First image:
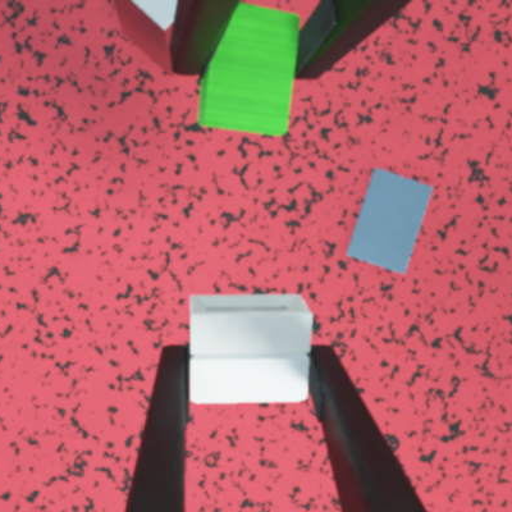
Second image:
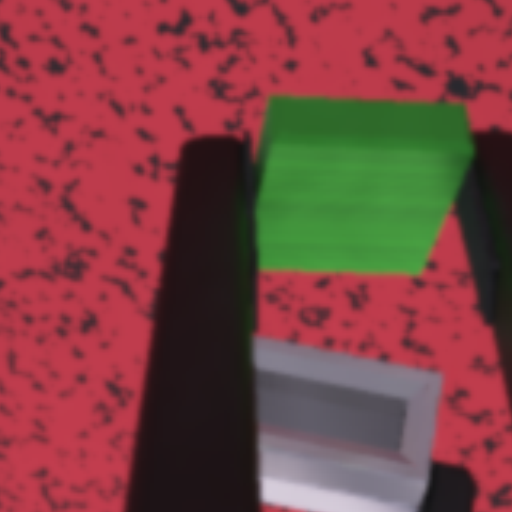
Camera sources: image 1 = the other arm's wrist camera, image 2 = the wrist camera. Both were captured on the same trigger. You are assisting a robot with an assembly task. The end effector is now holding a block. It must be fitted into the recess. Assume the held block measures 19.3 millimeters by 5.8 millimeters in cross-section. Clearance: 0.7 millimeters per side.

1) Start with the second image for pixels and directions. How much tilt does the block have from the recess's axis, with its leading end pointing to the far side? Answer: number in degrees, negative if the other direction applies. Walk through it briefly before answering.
If it were straight, the block would be seen about 26° from end-on
It's seen about 32° from end-on
Its rear end leans 32 - 26 = 6° to the far side, so its leading end points to the near side
Answer: -6

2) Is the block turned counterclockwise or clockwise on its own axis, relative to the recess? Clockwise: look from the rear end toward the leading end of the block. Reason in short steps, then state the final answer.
Across its leading end, its midline runs from (247, 249) to (409, 254)
Matched to the recess, that would run from (248, 232) to (408, 271)
So it's rolled about 14° counterclockwise
Answer: counterclockwise

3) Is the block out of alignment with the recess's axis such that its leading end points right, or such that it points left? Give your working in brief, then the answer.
Leading end at (328, 251)
20 mm back along its center line: (363, 148)
If it were straight, that would be at (340, 160)
The difference has a component of 20.0 px right
At about 10.38 px/mm, that's 20.0 / 10.38 = 1.9 mm
Its rear end leans asin(1.9 / 20) = 5° that way, so its leading end points left
Answer: left

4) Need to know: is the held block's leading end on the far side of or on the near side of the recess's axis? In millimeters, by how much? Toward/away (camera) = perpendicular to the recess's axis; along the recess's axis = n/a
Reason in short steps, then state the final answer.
The second image: leading end at (328, 251), recess at (327, 403)
The first image: leading end at (241, 130), recess at (248, 303)
Let g be the gap along the axis, d the offset away from the second image's camera, and s the offset to the right in the second image
s ≈ -2.5 mm
In the second image it looks 15.8 mm out along the axis: 0.35 g + 0.94 d + 0.02 s = 15.8
In the first image it looks 38.6 mm out along the axis: 0.95 g + 0.3 d + 0.05 s = 38.6
Solving: g = 40.2 mm, d = 1.9 mm
Answer: 1.9 mm to the far side
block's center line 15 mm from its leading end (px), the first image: (249, 58)
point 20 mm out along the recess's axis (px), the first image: (251, 221)
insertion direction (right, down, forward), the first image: [-0.02, 0.94, 0.35]
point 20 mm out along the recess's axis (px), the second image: (337, 344)
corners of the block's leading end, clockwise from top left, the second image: (246, 232), (407, 237), (411, 271), (247, 266)
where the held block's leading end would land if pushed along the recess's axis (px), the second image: (310, 385)
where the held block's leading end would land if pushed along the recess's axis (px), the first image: (237, 300)

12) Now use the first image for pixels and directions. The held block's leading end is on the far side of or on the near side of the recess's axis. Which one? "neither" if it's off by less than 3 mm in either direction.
neither

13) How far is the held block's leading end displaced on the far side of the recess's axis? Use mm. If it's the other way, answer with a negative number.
1.7

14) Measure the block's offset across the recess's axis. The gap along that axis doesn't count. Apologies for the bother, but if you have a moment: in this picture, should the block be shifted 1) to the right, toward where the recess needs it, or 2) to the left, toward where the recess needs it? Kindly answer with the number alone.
1

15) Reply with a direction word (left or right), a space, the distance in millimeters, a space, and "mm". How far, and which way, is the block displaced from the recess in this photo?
left 2.8 mm
